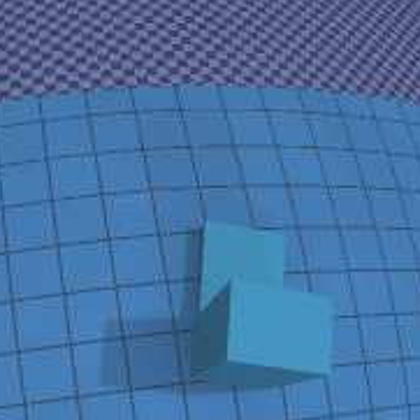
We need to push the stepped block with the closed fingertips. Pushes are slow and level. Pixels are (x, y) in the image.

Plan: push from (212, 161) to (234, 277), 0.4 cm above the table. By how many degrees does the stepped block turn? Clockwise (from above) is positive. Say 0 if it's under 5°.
0
